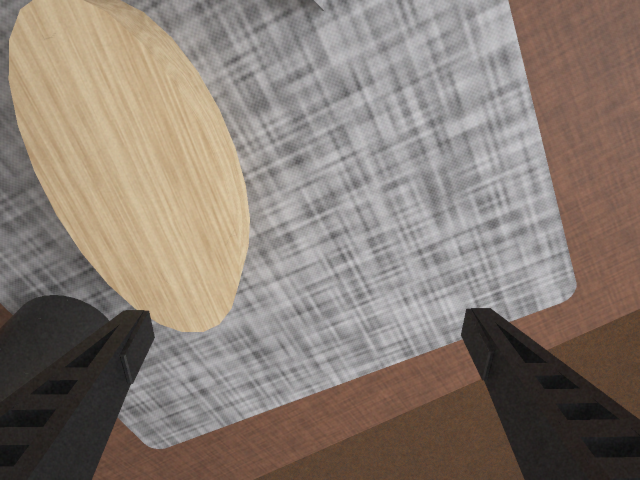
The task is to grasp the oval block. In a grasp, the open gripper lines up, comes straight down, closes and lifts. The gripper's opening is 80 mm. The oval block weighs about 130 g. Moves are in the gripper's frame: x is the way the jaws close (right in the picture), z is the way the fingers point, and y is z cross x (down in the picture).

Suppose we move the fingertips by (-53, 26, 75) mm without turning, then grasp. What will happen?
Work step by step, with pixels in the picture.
Open fingertips: (93, 263) and (278, 262)
Their height above the table: 18 mm
Way in: clear.
The fingers overlap it by 16 mm from their tips.
Width at the pads: 54 mm
Once gripped, the pads press on it about 15° from head-on.
Weight: about 130 g
Center of mass: (152, 179), 38 mm horizontally from the middle of where it's gripped
The pads can hold that.
Answer: It's held firmly, and lifts cleanly.

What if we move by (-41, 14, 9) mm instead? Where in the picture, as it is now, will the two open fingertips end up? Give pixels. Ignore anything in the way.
(26, 345) and (306, 343)

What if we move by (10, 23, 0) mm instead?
(203, 388) and (485, 385)
